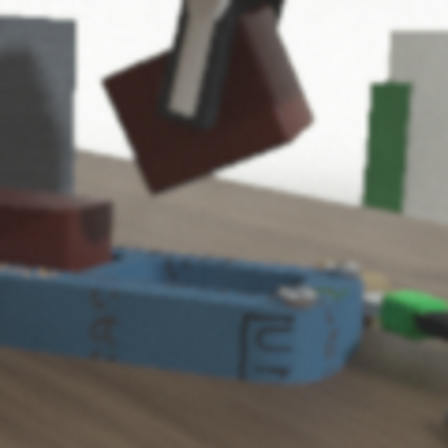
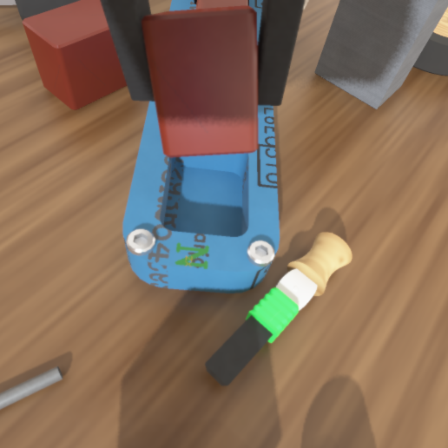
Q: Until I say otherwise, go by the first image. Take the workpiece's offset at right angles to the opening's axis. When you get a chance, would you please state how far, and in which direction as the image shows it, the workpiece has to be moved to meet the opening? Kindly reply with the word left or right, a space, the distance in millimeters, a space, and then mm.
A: left 4 mm

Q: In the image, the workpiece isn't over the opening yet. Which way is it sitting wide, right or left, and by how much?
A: Right, 4 mm

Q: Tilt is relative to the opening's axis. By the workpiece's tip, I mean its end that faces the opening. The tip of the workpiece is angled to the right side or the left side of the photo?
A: It is angled to the right side.

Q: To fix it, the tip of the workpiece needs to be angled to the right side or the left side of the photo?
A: It needs to be angled to the left side.

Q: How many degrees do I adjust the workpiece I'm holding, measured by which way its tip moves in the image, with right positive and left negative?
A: -26.1°

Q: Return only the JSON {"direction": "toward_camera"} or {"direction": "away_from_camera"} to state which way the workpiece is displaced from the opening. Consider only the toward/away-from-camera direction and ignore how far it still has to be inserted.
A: {"direction": "toward_camera"}

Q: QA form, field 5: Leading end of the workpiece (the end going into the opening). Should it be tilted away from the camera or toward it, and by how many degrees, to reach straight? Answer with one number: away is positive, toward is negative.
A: -2.6°
